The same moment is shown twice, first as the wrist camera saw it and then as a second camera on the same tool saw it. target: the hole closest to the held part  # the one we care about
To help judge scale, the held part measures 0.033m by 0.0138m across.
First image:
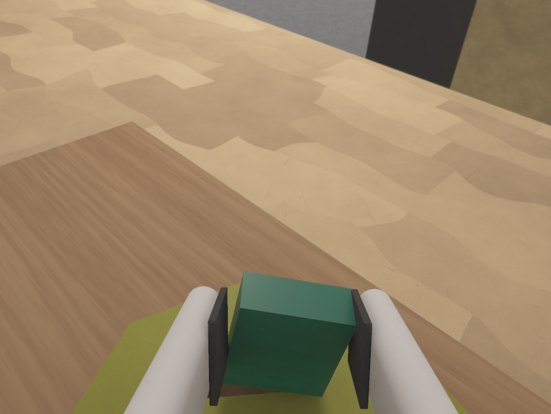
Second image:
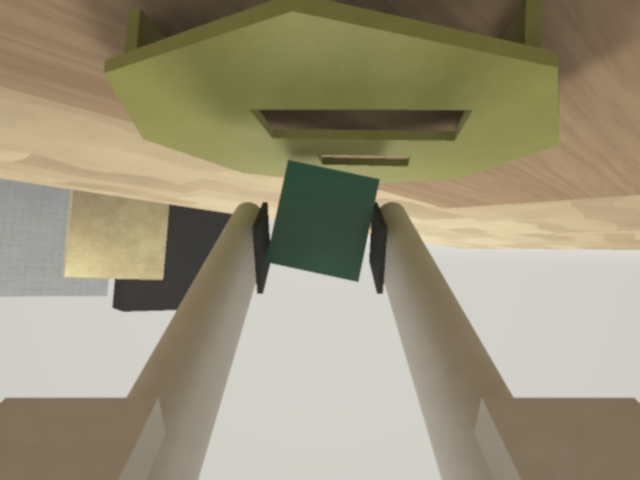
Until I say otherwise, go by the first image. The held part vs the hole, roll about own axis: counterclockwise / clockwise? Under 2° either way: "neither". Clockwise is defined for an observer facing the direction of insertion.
Clockwise
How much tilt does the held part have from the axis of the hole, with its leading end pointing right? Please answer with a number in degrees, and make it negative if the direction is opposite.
-9
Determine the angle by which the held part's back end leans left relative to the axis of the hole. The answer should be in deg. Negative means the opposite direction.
-9
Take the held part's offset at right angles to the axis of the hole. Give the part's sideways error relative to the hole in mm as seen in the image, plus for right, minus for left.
+10.9 mm
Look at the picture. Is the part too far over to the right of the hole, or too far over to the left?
right
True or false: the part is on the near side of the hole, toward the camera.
True
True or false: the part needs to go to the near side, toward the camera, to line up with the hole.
False
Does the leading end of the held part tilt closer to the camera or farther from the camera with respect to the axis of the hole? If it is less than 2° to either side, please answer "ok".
ok
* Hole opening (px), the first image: [239, 376]
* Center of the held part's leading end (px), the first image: [272, 371]
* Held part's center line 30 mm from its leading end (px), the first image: [293, 313]
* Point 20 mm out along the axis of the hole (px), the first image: [240, 340]
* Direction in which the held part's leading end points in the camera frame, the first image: [-0.21, 0.78, 0.59]
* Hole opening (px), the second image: [363, 160]
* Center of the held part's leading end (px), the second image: [333, 173]
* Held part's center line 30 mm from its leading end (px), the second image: [316, 253]
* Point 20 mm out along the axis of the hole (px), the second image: [360, 214]
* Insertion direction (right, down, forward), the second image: [0.06, -1.00, 0.07]
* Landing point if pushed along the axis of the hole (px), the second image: [334, 158]
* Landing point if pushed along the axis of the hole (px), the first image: [271, 380]
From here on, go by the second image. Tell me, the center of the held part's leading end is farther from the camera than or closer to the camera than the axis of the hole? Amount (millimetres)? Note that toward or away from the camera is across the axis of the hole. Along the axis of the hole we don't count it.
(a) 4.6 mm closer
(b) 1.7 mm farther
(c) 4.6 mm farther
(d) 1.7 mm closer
d
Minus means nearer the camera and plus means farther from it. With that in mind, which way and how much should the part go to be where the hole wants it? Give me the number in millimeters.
+1.7 mm
